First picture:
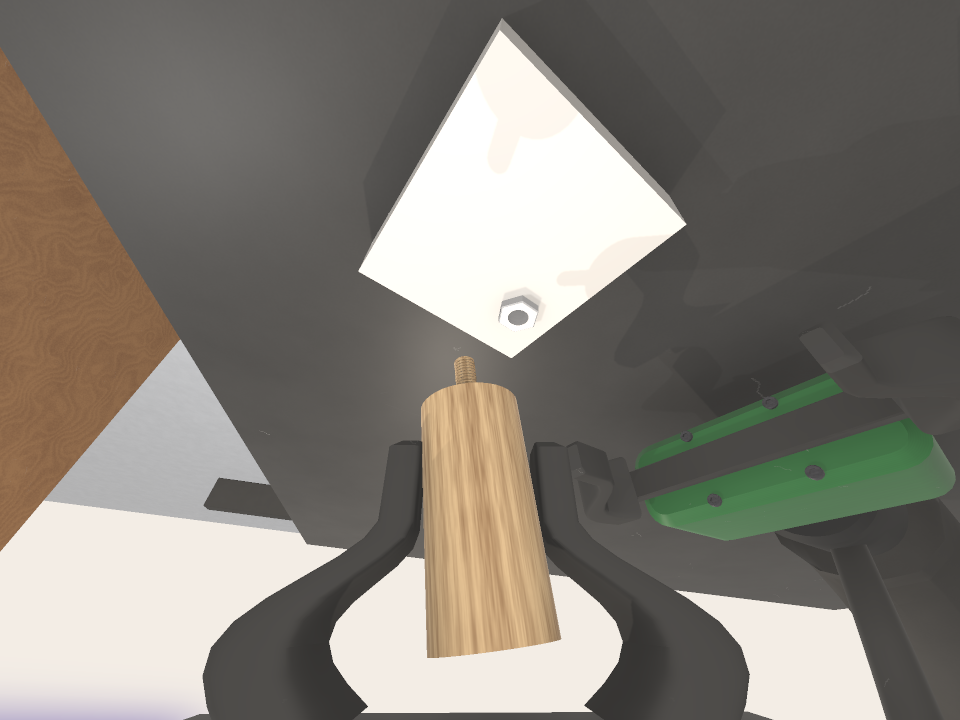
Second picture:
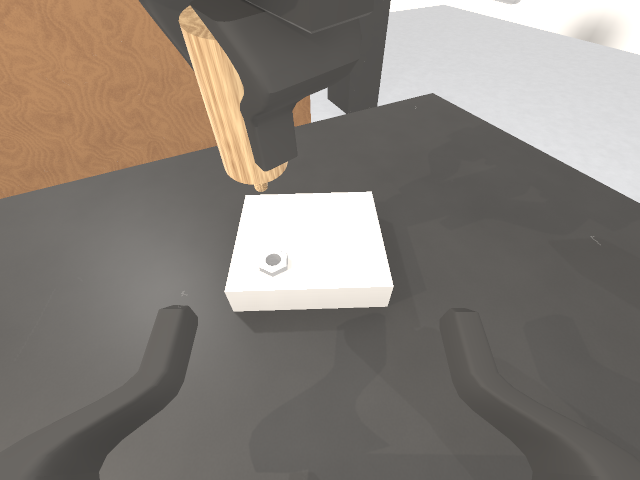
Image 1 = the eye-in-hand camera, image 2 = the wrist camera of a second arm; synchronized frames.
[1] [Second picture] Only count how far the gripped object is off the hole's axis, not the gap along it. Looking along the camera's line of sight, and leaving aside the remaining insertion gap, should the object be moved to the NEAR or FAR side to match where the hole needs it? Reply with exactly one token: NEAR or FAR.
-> NEAR
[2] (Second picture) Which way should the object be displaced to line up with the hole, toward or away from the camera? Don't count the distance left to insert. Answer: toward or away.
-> toward
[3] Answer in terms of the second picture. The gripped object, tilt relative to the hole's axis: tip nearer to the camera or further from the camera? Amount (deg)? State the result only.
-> 11.0° further
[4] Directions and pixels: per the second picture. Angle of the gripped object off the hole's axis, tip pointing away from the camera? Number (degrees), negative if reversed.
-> 11.0
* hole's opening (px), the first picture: [518, 317]
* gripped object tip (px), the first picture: [464, 361]
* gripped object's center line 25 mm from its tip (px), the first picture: [472, 441]
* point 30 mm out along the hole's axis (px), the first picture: [518, 384]
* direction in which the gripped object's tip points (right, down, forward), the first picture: [-0.11, -0.80, 0.59]
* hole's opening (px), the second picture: [273, 259]
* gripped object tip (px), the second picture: [261, 187]
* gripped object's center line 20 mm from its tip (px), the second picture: [254, 152]
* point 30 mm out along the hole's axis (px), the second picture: [263, 213]
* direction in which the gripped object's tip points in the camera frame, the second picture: [-0.04, 0.52, 0.85]
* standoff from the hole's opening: 29.4 mm
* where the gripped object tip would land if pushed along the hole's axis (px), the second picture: [270, 232]
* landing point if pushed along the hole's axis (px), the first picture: [472, 297]
